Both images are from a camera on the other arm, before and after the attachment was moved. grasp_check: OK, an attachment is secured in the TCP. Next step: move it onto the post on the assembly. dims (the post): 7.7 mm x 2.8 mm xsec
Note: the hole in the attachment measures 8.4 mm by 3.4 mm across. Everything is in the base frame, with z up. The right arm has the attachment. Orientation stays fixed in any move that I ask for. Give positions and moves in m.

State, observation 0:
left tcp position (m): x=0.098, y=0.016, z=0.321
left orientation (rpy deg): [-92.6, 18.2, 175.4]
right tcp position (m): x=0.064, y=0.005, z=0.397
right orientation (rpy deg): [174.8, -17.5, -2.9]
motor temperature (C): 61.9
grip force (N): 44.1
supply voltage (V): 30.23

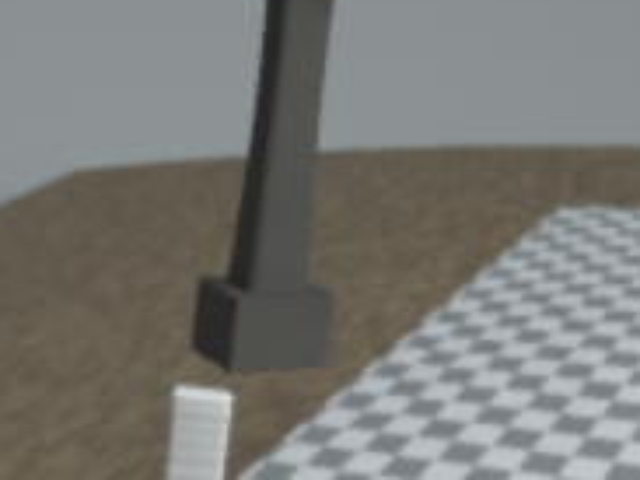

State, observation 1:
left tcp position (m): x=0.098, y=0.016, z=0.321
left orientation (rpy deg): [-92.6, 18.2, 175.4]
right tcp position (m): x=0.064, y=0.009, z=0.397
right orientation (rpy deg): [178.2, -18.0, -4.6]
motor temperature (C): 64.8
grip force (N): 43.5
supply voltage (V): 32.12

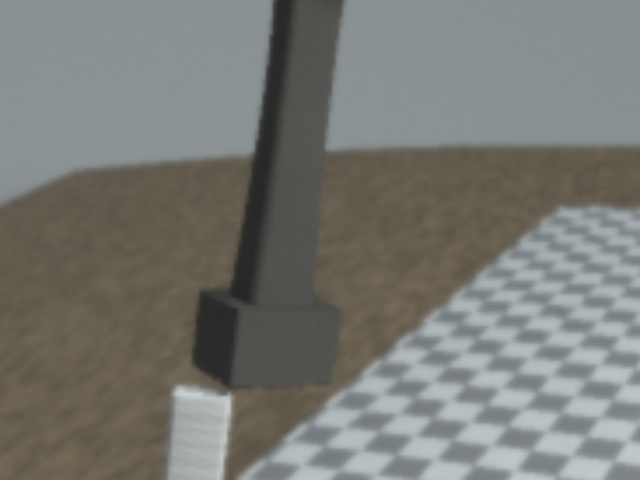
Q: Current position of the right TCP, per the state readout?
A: x=0.064, y=0.009, z=0.397
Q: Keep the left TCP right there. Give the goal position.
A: x=0.098, y=0.016, z=0.321
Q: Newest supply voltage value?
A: 32.12 V
